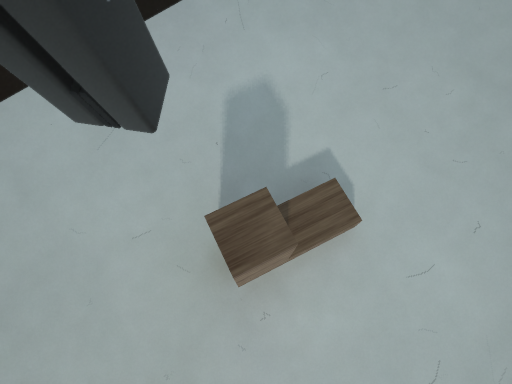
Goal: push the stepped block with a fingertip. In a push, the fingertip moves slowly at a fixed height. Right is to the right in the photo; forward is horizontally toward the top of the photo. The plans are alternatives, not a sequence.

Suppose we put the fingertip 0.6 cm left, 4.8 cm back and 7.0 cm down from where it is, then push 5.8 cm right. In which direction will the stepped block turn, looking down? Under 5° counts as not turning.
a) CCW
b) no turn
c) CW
a

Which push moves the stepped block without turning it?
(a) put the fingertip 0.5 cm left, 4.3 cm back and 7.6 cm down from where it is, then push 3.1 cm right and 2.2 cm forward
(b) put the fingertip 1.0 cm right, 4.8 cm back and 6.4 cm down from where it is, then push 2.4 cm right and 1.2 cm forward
(b)

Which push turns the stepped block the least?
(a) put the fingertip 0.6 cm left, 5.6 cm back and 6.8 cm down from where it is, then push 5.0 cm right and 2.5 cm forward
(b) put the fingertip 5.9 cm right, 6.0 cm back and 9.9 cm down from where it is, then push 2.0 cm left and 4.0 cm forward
(a)
